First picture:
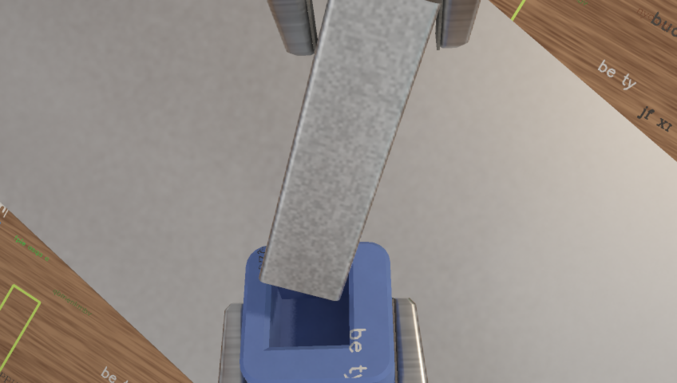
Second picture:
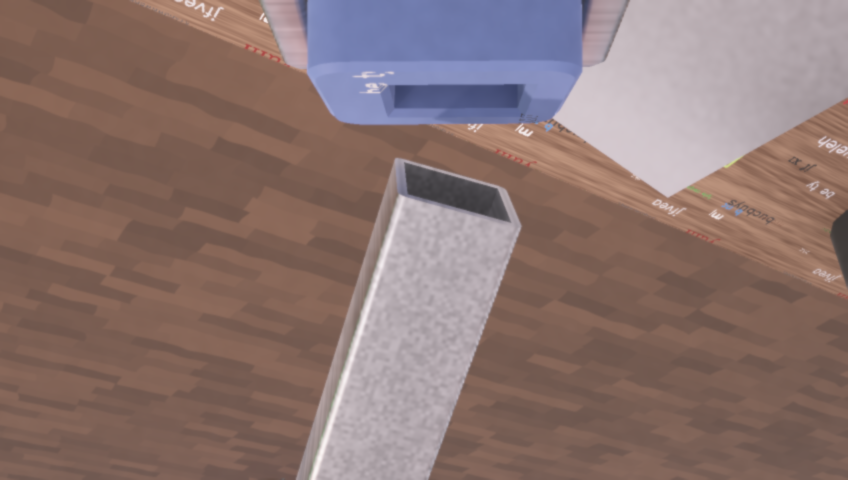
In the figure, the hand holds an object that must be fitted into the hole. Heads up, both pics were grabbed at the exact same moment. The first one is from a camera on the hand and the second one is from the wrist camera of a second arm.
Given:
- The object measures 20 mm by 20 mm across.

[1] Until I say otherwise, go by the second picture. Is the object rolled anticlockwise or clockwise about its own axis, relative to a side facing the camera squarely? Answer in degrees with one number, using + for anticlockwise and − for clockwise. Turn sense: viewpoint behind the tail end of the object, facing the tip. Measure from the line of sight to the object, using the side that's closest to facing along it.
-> -10

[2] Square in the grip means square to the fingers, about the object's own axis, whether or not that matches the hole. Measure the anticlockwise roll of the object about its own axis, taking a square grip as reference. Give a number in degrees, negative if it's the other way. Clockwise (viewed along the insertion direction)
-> -4

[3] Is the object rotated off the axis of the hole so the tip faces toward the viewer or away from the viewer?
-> Toward

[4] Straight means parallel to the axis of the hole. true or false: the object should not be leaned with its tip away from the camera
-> false

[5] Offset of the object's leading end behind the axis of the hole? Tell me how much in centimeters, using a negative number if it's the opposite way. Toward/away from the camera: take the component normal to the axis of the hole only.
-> 0.6

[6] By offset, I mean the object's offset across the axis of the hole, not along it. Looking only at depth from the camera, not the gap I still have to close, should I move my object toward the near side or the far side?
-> Toward the near side.

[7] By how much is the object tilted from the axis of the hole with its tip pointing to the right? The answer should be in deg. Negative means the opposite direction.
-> 18

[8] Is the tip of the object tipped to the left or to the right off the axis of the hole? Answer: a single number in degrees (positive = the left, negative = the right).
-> -18

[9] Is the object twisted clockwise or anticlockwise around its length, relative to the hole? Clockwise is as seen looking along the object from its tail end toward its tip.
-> Clockwise
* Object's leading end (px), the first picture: (304, 264)
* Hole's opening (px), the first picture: (309, 306)
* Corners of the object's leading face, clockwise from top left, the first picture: (272, 230), (347, 249), (339, 302), (257, 281)
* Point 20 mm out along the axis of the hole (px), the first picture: (300, 274)
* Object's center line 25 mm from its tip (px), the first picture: (328, 184)
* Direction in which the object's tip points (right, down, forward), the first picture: [-0.24, 0.79, 0.56]
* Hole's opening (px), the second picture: (456, 102)
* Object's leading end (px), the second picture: (455, 191)
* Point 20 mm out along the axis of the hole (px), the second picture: (457, 229)
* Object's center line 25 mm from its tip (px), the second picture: (410, 324)
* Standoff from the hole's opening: 1.3 cm
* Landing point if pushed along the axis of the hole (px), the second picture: (455, 109)
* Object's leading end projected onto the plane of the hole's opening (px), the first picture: (310, 285)

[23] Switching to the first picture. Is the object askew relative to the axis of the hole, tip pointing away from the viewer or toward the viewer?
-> Toward

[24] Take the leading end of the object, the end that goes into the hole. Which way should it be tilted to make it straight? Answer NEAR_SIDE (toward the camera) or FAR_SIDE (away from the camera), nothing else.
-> FAR_SIDE

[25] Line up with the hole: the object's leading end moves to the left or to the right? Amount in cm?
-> 0.2 cm left

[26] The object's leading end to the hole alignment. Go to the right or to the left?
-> Left
